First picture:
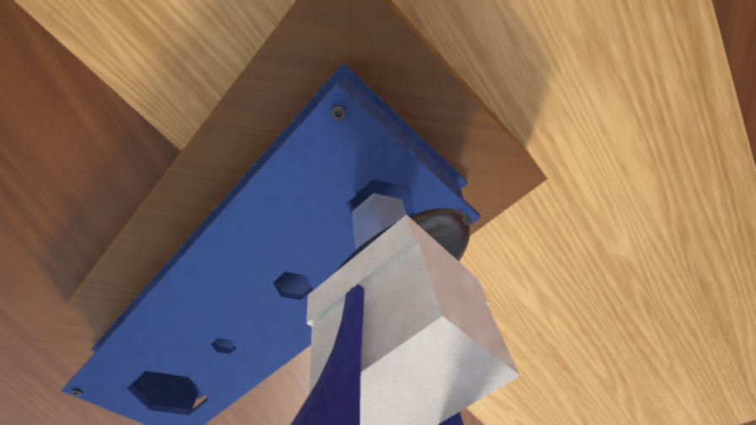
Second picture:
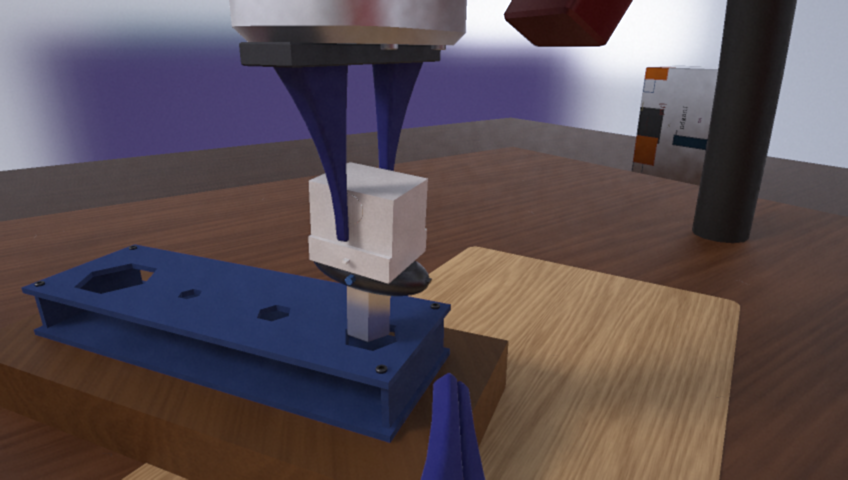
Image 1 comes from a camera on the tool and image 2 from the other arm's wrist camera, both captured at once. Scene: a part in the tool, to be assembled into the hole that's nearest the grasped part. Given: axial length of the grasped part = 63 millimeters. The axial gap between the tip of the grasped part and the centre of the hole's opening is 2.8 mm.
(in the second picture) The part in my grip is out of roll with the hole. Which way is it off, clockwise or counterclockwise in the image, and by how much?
Clockwise, by 3°.
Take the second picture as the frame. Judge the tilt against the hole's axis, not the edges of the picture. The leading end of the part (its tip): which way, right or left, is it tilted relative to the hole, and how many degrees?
Left, 2°
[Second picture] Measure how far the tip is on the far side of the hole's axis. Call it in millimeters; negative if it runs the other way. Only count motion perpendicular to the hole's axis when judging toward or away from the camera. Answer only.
1
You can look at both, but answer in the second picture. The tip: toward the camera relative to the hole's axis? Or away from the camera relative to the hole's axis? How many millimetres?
Away, 1 mm
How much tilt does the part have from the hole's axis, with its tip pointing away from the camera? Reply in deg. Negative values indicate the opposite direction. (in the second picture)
6
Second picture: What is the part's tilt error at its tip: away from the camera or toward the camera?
The tip is off by 6° away from the camera.
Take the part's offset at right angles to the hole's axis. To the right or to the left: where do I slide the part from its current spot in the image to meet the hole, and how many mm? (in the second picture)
To the right, 1 mm
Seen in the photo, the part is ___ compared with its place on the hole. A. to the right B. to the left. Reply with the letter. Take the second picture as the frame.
B
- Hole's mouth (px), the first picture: (382, 209)
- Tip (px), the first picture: (379, 216)
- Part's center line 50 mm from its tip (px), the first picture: (404, 337)
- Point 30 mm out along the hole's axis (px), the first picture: (383, 269)
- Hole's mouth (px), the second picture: (371, 334)
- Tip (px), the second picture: (368, 328)
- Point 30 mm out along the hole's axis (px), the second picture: (369, 266)
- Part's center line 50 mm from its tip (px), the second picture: (369, 214)
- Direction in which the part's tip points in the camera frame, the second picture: [-0.05, 0.90, 0.44]
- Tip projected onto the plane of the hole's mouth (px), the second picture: (369, 334)
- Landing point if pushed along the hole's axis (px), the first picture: (379, 211)
